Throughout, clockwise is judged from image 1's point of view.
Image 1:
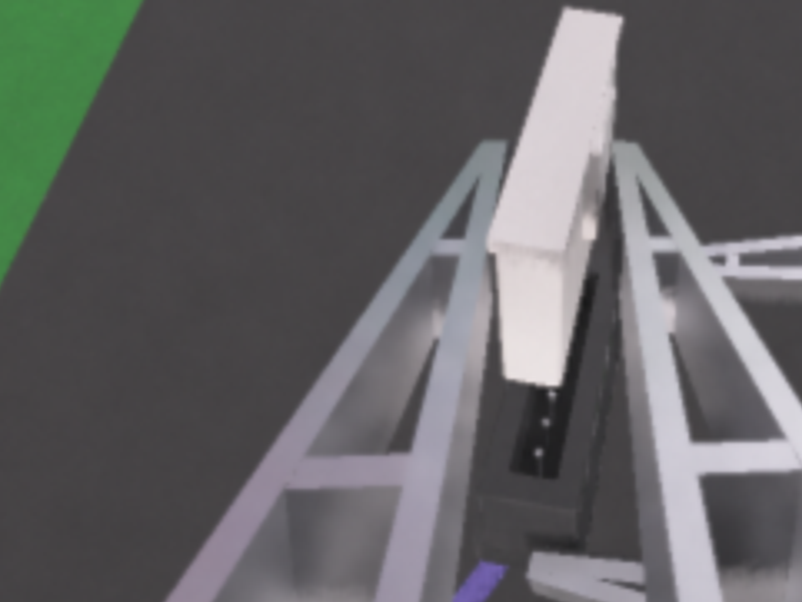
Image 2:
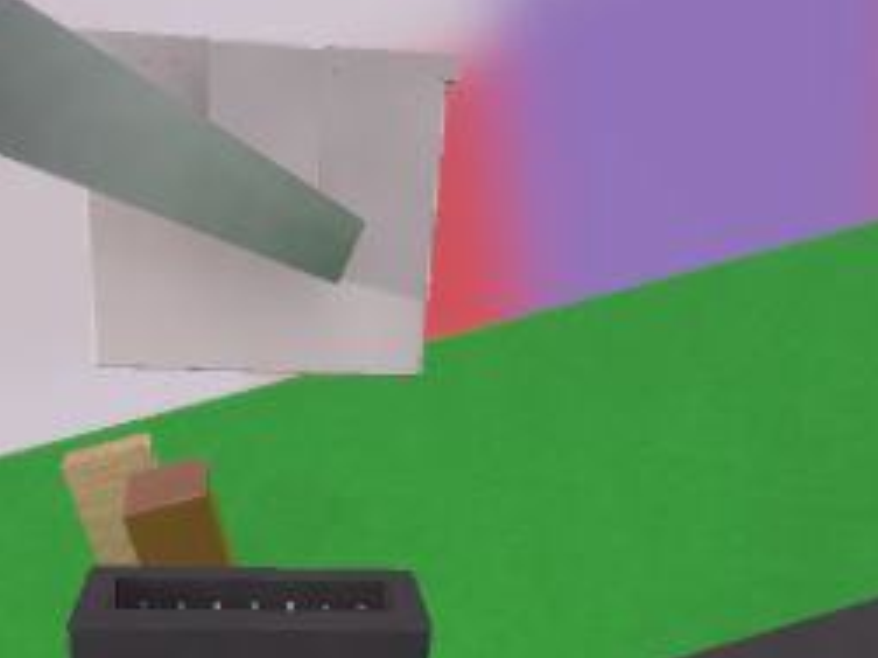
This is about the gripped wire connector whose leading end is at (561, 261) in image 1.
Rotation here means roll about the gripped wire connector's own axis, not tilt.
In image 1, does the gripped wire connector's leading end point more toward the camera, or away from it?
away
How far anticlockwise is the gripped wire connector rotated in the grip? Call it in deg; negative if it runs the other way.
-11
